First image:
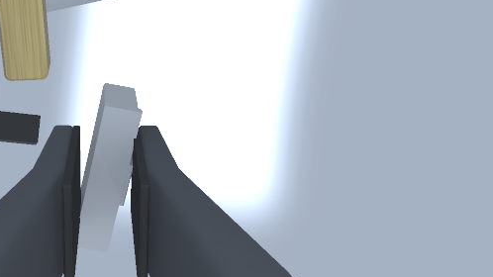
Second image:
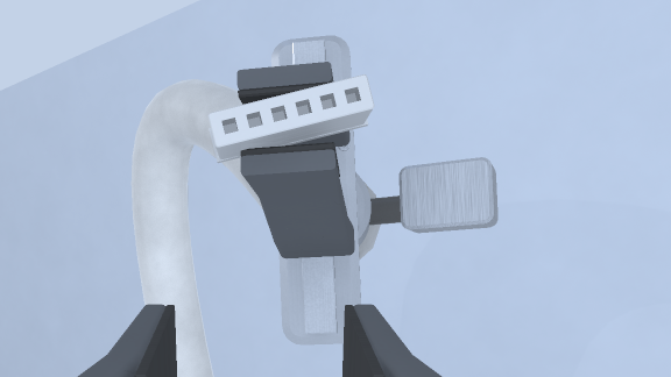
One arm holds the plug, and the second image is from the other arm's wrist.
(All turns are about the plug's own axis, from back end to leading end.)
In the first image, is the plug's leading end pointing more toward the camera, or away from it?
Away
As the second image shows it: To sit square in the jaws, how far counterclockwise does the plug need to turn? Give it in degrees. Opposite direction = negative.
-12
